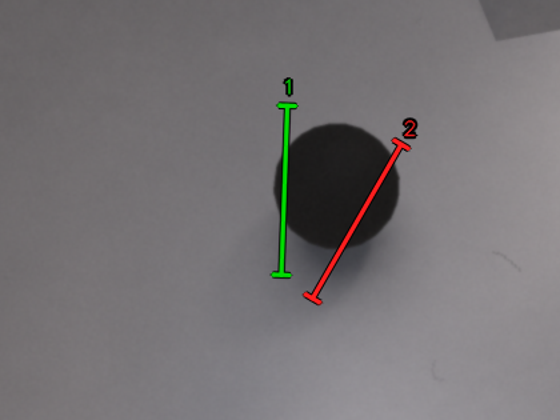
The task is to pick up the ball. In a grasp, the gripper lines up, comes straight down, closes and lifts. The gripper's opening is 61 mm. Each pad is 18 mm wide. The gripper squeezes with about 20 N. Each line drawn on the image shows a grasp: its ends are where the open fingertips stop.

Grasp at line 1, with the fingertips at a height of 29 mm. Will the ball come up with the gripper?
No.
